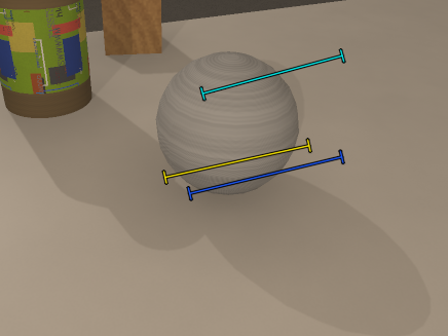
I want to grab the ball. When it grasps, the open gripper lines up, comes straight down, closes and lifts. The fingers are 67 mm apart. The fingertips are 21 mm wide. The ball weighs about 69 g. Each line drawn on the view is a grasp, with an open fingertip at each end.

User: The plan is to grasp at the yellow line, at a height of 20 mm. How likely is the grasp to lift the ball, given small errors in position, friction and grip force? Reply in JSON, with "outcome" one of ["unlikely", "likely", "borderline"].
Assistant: {"outcome": "likely"}
